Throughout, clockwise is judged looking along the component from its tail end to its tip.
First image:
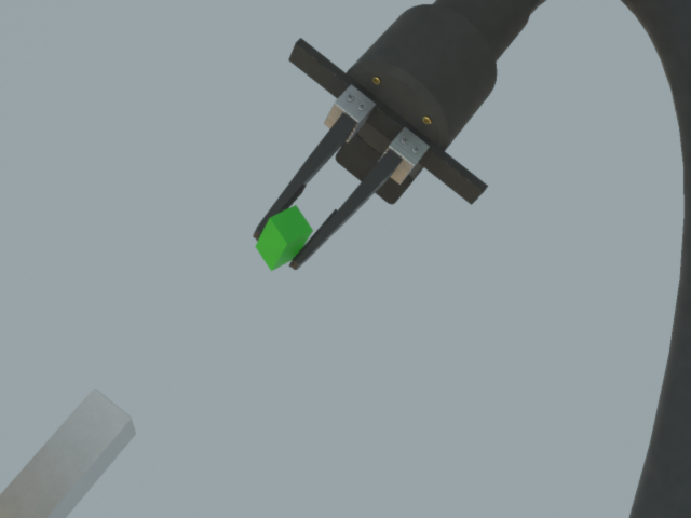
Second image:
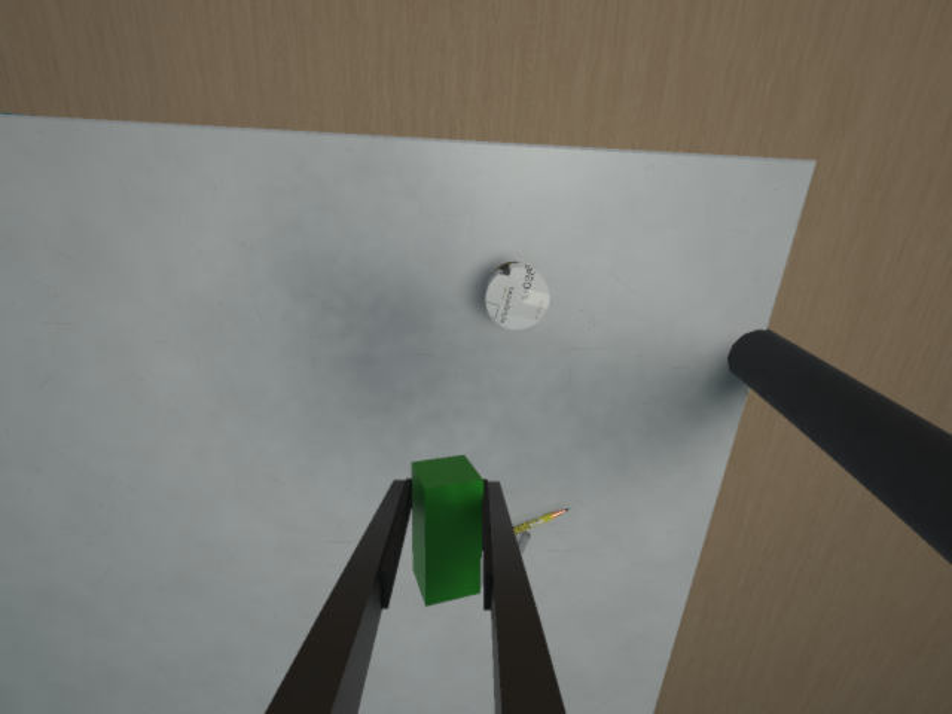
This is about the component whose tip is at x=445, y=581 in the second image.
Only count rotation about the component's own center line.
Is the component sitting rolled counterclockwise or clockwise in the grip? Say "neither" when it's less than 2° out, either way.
Counterclockwise

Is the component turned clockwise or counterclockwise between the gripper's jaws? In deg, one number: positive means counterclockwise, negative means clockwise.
20

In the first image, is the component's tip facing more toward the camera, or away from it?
Toward

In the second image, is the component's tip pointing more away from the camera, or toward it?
Away
